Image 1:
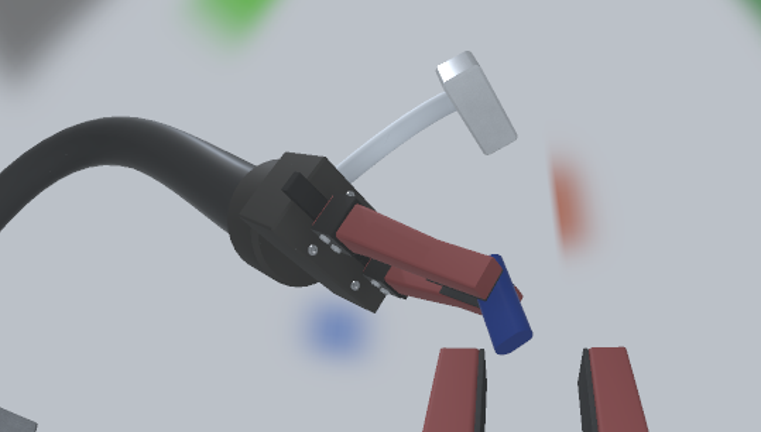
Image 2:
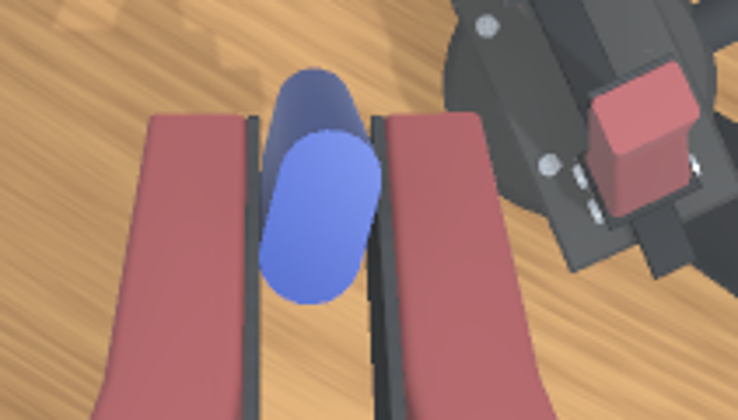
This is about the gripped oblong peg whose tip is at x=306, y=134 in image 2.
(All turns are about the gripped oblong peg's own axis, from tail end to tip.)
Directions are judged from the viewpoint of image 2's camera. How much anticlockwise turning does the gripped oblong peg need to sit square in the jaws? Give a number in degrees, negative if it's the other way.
14

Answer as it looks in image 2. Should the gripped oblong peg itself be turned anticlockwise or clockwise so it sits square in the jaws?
anticlockwise

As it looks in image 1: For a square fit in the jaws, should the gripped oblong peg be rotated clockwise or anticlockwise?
clockwise

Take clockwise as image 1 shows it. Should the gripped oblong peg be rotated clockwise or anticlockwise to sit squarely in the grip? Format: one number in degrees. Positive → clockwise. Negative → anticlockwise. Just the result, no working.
14

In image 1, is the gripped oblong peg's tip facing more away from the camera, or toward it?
toward
